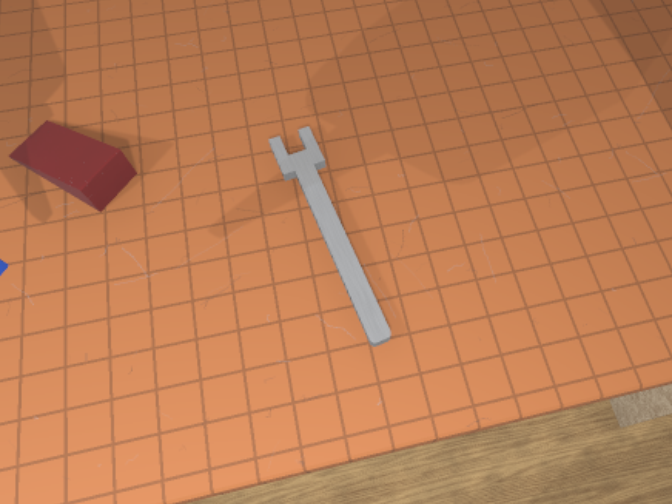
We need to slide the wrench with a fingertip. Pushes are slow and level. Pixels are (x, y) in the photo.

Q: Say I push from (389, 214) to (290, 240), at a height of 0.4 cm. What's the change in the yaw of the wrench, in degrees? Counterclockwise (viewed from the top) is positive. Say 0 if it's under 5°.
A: -28
